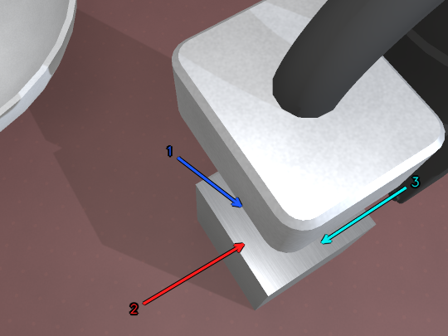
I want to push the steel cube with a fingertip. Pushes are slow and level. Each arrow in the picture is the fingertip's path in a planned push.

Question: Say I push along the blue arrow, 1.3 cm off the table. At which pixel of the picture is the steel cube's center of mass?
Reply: (275, 221)

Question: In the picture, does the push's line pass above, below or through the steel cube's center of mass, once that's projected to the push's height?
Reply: Through it

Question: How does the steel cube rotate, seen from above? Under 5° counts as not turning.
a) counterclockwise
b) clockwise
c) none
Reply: c
